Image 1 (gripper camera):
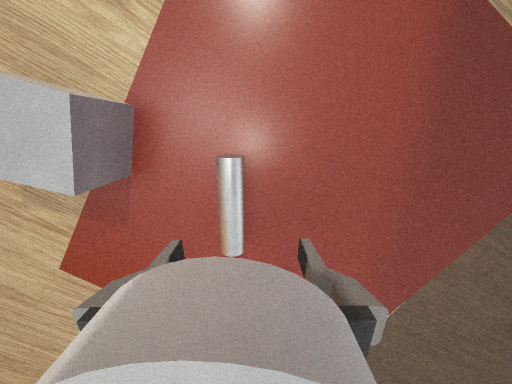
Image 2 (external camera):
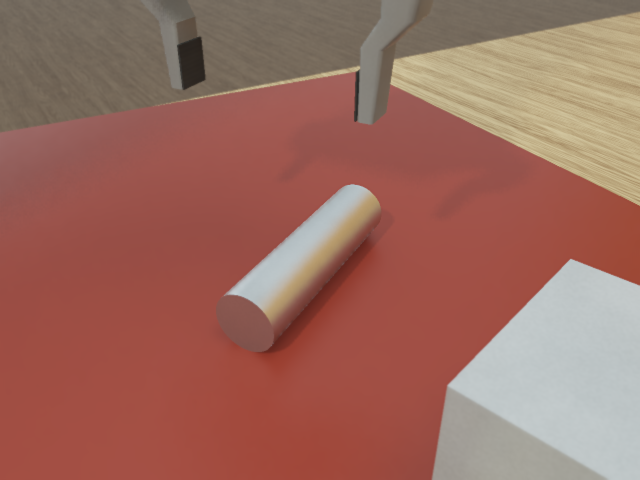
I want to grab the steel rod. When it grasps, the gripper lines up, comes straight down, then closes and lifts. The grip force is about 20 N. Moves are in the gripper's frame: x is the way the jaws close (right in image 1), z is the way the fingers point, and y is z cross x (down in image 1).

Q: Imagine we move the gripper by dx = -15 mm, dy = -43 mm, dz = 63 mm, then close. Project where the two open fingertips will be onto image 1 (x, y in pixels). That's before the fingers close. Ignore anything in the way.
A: (186, 157) and (266, 156)

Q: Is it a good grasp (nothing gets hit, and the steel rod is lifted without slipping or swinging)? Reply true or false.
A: true

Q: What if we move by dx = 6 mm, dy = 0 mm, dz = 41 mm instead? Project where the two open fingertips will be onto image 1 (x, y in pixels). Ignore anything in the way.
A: (210, 217) and (294, 216)

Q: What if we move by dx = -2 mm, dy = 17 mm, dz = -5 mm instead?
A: (180, 279) and (294, 278)

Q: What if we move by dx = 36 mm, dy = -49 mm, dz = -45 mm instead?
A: (230, 195) and (481, 192)

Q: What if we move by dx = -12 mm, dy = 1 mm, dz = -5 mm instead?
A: (159, 256) and (278, 255)
